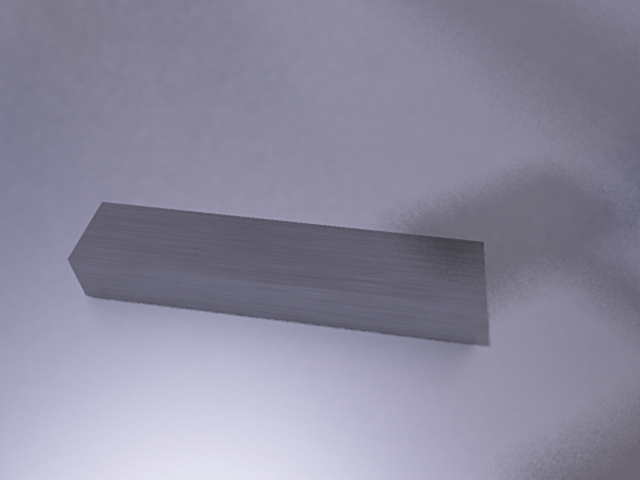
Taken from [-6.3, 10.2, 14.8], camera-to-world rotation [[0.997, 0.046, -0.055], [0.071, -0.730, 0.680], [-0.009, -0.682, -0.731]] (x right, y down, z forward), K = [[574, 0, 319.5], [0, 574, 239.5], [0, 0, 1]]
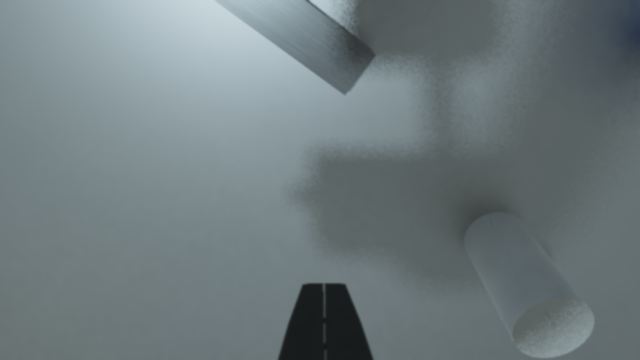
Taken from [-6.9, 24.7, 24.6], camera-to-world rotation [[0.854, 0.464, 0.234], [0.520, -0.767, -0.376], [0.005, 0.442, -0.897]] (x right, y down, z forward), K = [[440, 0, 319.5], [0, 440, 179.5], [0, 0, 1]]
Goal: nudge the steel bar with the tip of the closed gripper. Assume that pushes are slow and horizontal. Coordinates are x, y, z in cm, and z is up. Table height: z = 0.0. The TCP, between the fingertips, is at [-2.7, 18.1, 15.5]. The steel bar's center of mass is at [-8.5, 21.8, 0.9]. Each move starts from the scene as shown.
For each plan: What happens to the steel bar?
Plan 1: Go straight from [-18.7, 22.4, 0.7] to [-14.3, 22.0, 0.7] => It slides along with almost no turn.
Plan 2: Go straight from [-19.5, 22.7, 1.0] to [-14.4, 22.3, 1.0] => It slides along with almost no turn.
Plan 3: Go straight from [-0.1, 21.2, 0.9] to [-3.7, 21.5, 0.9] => It slides along with almost no turn.
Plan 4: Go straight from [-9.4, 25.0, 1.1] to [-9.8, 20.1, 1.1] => It slides, and turns counterclockwise by about 35° (seen from above).
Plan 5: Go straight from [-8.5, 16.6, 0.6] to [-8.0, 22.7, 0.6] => It slides, and turns counterclockwise by about 25° (seen from above).
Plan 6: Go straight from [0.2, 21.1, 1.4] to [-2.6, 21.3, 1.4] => It slides along with almost no turn.
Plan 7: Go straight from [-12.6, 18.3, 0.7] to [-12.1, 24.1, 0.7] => It slides, and turns clockwise by about 30° (seen from above).
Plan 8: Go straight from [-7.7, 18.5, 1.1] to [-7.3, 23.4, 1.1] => It slides, and turns counterclockwise by about 30° (seen from above).
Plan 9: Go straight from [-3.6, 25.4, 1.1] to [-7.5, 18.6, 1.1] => It slides, and turns clockwise by about 45° (seen from above).
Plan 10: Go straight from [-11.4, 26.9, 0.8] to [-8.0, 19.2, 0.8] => It slides, and turns counterclockwise by about 40° (seen from above).
